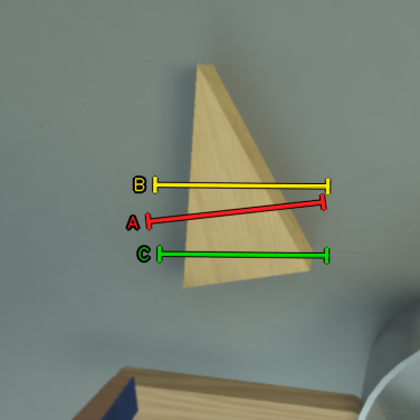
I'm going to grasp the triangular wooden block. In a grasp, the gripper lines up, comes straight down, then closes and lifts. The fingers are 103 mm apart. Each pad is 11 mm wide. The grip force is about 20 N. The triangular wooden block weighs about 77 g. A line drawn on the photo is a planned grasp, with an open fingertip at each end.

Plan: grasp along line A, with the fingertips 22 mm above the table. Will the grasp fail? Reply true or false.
false
